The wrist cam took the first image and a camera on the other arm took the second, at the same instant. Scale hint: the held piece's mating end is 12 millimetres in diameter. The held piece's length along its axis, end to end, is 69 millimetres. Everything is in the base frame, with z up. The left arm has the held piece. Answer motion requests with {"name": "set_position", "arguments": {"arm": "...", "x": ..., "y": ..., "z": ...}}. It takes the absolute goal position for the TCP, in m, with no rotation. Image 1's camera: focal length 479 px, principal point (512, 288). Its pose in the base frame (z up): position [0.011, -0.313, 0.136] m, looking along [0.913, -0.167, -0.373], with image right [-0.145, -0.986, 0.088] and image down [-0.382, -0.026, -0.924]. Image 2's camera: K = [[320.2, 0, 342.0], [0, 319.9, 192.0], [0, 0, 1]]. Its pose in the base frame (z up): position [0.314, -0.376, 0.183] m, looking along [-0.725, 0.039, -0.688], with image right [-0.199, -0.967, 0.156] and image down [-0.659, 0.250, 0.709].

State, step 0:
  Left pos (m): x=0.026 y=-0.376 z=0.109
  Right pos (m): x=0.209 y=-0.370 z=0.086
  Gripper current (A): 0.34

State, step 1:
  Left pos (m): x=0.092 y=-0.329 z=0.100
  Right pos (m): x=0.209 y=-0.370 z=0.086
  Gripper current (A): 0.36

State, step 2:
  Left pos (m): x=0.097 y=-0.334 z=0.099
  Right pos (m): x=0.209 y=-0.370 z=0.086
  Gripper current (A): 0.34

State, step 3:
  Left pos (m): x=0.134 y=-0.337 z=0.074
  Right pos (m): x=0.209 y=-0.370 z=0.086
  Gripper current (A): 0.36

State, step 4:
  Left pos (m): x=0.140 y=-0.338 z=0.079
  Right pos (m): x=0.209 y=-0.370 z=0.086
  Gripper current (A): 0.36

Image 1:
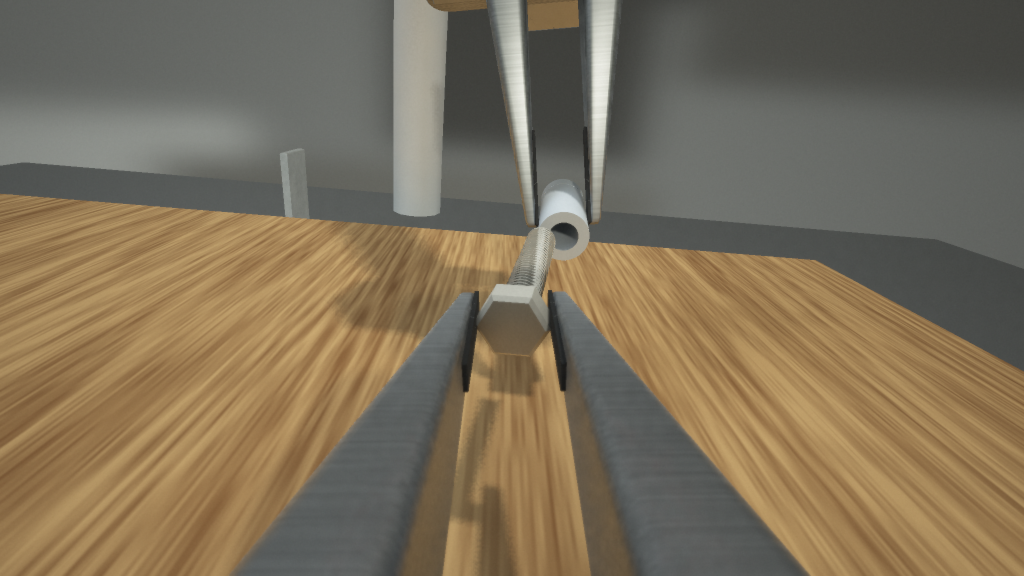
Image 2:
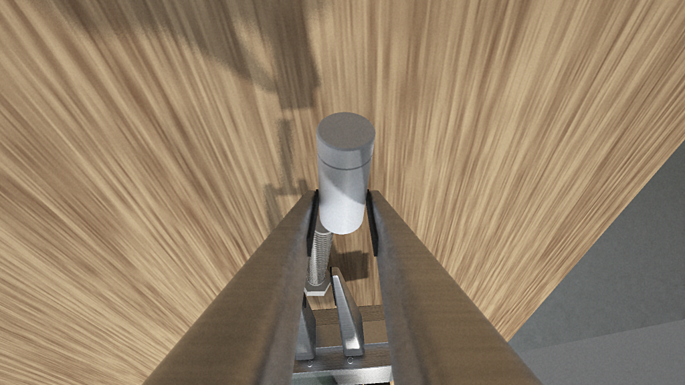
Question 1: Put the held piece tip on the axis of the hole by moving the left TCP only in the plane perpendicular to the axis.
{"name": "set_position", "arguments": {"arm": "left", "x": 0.138, "y": -0.347, "z": 0.079}}
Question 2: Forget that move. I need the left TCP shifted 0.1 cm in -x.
{"name": "set_position", "arguments": {"arm": "left", "x": 0.139, "y": -0.338, "z": 0.079}}
